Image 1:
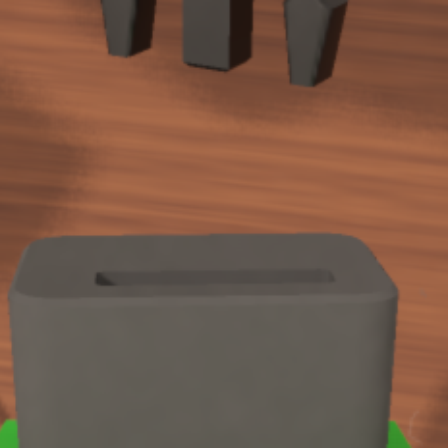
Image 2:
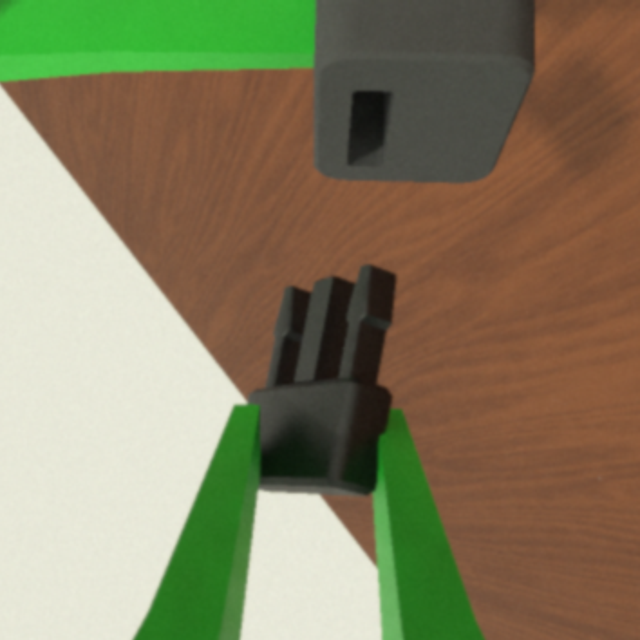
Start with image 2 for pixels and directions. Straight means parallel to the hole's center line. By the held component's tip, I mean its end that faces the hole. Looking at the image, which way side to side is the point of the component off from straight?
Right
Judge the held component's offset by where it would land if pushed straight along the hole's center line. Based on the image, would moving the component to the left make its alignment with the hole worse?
Yes
